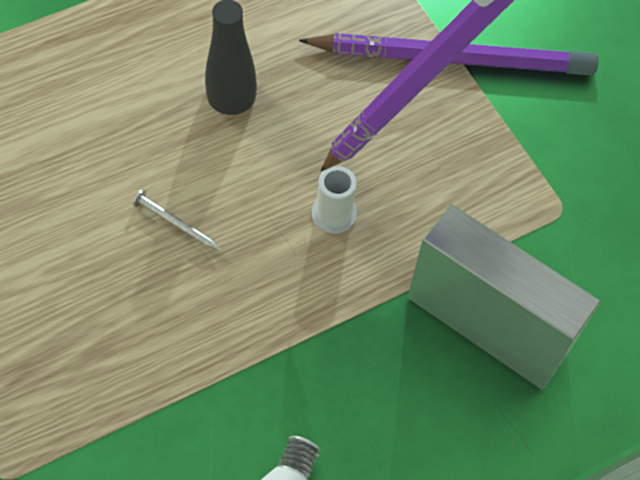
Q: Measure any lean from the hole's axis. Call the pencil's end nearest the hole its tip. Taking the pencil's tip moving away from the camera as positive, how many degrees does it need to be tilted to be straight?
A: 5°

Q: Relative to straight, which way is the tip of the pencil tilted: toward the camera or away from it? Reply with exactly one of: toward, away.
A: toward

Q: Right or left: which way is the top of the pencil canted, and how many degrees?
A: Right, 26 degrees

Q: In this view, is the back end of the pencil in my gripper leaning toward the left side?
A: No

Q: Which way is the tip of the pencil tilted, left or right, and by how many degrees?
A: Left, 26 degrees

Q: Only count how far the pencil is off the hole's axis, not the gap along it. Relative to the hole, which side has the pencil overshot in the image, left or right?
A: Left

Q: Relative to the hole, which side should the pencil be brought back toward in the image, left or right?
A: Right

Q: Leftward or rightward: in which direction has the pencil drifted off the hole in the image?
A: Leftward
